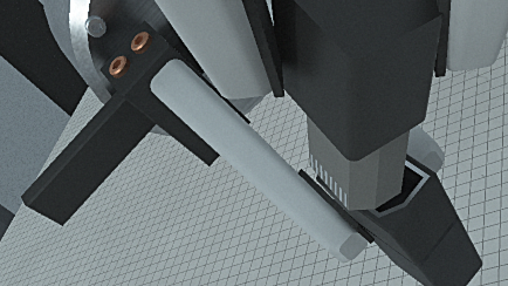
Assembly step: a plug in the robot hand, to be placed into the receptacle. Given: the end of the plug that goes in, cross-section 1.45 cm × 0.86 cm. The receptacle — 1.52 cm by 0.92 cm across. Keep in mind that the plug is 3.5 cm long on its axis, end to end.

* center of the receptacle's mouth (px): (374, 176)
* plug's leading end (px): (350, 175)
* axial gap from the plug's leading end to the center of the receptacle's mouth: 9.5 mm
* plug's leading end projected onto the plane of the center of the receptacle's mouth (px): (369, 198)
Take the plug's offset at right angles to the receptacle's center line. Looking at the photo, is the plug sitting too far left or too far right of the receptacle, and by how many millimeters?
Too far left, 0.8 mm
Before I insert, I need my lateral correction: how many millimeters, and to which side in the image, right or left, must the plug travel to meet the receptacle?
0.8 mm, right
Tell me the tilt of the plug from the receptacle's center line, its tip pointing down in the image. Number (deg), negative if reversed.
9.5
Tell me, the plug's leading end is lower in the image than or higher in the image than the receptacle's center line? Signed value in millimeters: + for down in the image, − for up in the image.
4.0
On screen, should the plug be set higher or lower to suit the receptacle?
higher
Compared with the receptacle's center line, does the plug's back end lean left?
no
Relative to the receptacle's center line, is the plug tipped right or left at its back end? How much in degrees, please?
right, 20.0°
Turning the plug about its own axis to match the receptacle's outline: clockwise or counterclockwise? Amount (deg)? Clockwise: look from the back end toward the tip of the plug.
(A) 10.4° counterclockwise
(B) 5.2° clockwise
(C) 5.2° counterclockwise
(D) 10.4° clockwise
A
